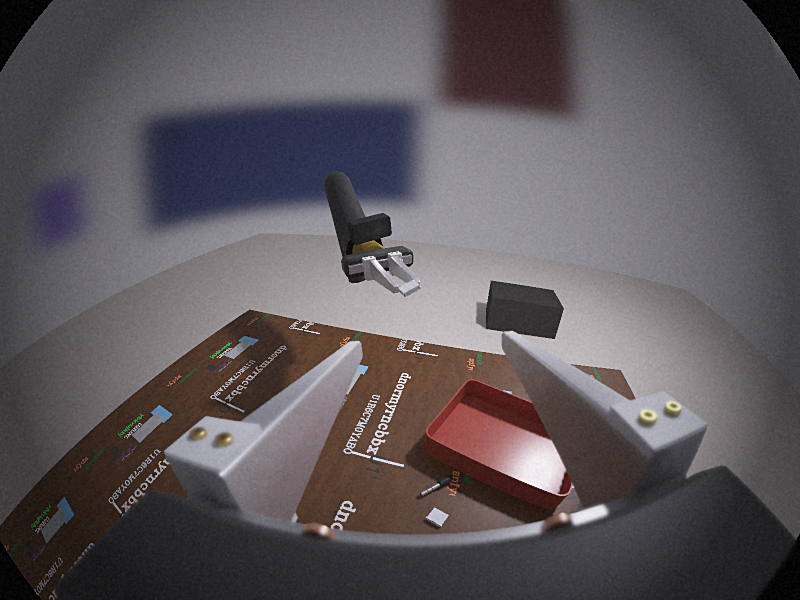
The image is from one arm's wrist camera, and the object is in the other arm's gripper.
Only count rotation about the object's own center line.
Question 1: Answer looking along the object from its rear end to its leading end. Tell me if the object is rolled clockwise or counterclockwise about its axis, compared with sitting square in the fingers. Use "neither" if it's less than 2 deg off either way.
clockwise

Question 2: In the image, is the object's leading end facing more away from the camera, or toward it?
toward

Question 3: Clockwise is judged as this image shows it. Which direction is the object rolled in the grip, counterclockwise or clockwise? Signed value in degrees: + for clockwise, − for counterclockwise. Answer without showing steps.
-18
